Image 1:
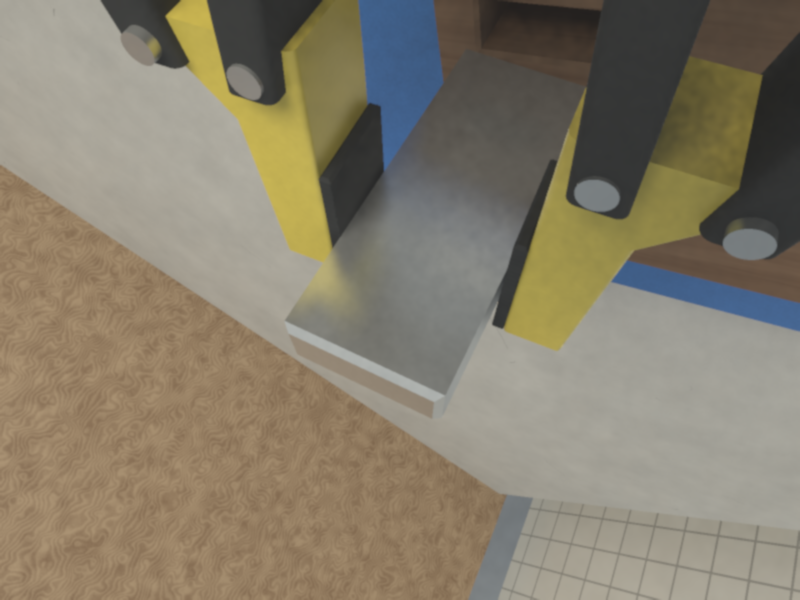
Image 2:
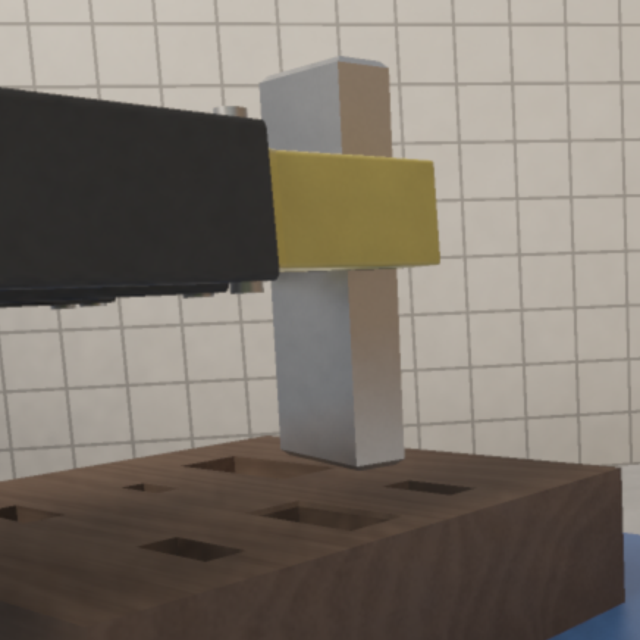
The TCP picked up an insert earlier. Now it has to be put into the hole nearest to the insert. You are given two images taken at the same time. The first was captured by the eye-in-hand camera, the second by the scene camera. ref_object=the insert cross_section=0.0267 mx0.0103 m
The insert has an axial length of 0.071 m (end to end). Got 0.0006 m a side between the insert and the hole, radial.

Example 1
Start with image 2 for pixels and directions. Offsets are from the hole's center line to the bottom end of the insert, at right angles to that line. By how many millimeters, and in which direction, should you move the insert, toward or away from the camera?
3.5 mm toward the camera
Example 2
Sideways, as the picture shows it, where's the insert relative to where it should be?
Too far right
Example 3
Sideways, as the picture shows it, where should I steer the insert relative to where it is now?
Further left
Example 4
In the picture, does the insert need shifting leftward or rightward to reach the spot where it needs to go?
It needs shifting leftward.
